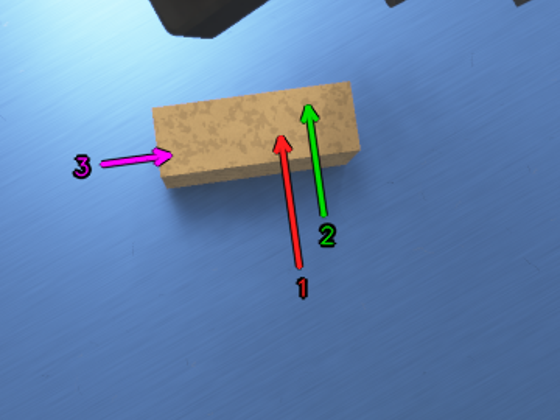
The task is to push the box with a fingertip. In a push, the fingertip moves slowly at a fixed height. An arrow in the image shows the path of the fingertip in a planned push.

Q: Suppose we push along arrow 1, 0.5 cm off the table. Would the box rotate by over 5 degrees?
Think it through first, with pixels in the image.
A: The push goes from (299, 266) to (280, 138).
In the image, it goes mostly up.
The center of mass is at (253, 137). Projected to the push's height, it's at (252, 144).
The push's line passes right of the center of mass.
Pushing up, right of the center of mass, turns it counterclockwise.
Answer: Yes
